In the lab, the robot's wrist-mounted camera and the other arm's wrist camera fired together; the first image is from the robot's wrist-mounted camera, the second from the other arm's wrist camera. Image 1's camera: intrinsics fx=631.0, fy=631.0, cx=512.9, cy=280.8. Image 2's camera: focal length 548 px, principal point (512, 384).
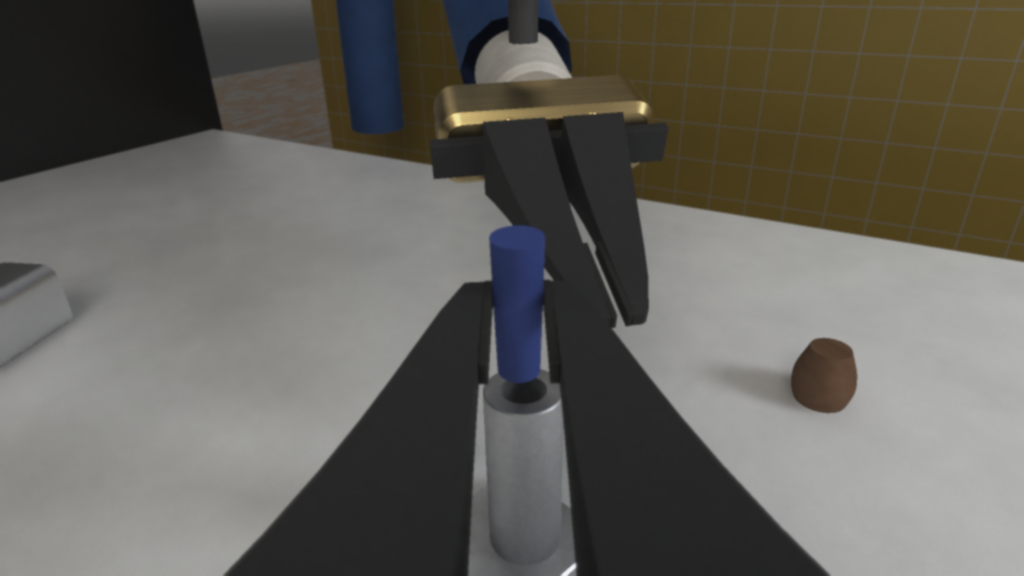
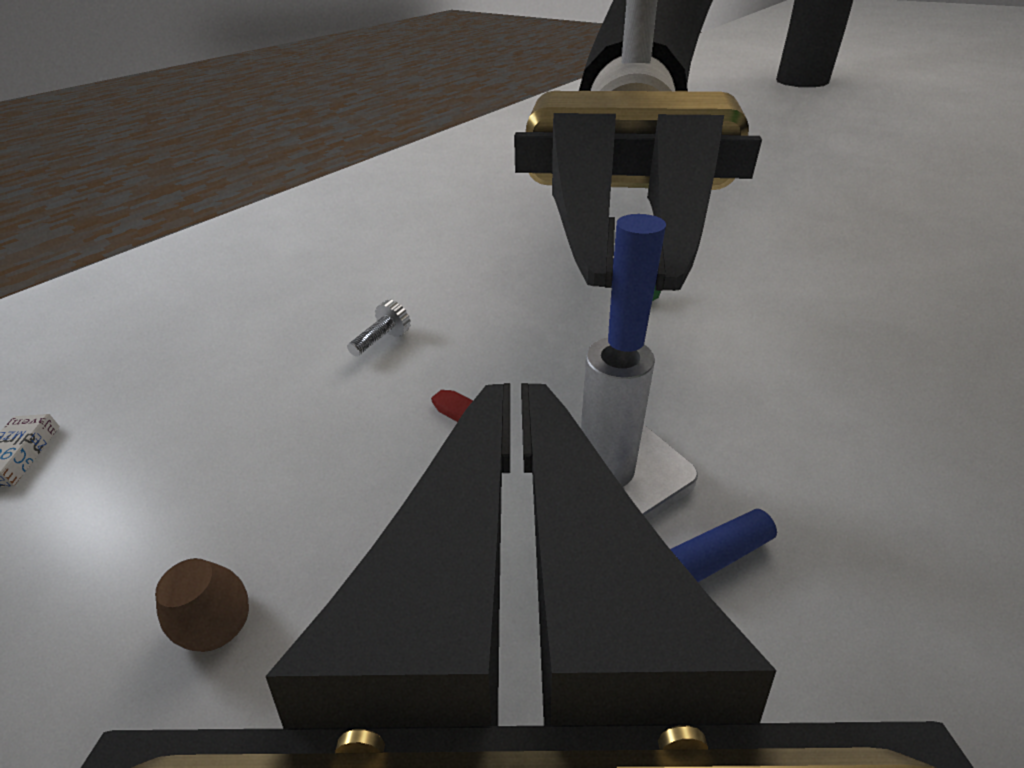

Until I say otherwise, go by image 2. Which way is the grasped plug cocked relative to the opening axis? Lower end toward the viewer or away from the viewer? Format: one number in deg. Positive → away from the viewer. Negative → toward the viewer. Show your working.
If it were straight, the grasped plug would be seen about 53° from end-on
It's seen about 56° from end-on
Its back end leans 56 - 53 = 3° away from the viewer, so its lower end points toward the viewer
=> -3
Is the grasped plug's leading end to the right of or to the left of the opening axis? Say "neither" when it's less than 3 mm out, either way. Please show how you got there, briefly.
Lower end at (626, 340), opening at (620, 356)
Gap along the axis ≈ 6.2 mm
Pushed straight in, it lands at (623, 356)
Its miss has a component of 3.6 px to the right
Scale that way ≈ 3.21 px/mm
Offset = 3.6 / 3.21 = 1.1 mm
=> neither
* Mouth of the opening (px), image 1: (523, 389)
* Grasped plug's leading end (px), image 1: (519, 369)
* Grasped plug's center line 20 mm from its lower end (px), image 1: (518, 303)
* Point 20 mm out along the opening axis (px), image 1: (522, 324)
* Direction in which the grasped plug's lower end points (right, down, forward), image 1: [0.02, 0.87, 0.49]
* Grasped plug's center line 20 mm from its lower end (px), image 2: (633, 283)
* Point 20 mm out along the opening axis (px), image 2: (627, 302)
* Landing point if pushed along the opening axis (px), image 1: (519, 388)
